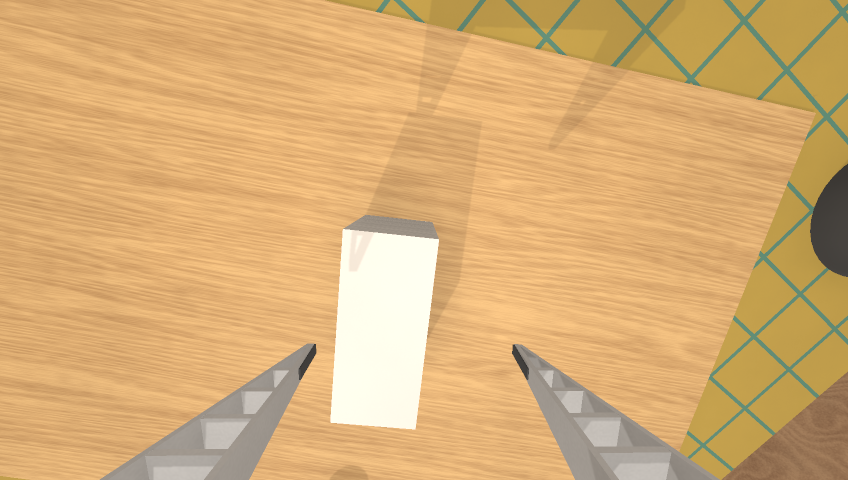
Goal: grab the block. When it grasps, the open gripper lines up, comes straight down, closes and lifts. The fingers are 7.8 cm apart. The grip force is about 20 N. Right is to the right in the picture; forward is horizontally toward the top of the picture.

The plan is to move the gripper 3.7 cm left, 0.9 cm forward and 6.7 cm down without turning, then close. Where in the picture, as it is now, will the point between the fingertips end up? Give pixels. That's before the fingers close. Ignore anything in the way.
[353, 277]

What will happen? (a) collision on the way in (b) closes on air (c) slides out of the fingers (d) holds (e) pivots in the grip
a
